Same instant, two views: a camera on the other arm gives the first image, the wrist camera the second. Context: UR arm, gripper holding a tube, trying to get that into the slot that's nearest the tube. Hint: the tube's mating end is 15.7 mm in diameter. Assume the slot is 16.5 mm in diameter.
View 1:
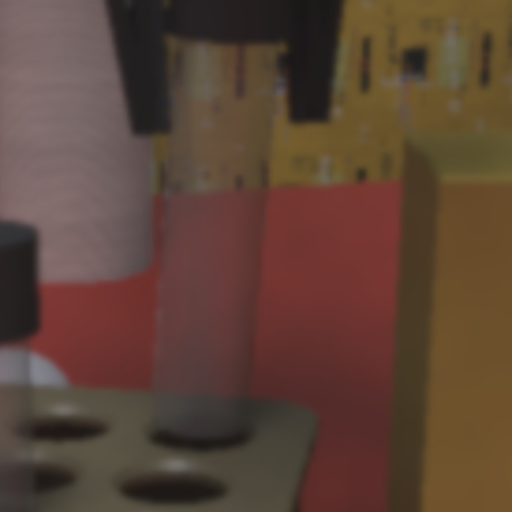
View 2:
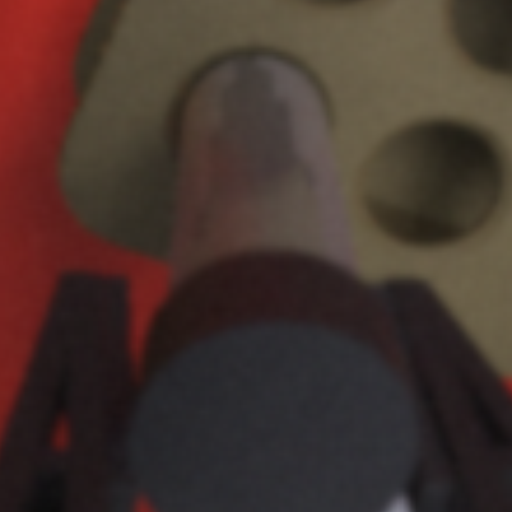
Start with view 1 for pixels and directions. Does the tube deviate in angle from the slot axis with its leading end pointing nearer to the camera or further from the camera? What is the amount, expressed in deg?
3.7° further

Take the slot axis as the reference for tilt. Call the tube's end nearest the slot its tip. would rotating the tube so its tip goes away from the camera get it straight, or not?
no

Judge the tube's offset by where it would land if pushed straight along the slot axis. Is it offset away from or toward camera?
Toward

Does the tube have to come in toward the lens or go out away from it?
out

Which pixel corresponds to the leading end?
[199, 424]

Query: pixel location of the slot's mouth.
[199, 431]

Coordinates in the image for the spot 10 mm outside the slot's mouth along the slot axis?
[199, 373]

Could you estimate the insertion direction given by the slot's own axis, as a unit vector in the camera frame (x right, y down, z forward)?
[0.01, 0.95, 0.32]

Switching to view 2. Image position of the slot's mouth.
[250, 124]

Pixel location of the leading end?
[253, 121]

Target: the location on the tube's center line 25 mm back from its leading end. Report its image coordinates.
[258, 195]

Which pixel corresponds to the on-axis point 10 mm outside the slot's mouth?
[255, 157]

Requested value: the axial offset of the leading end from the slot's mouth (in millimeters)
2

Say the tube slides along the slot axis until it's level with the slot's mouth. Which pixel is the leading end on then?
[252, 116]

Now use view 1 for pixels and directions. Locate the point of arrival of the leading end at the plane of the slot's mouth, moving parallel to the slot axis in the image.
[199, 433]
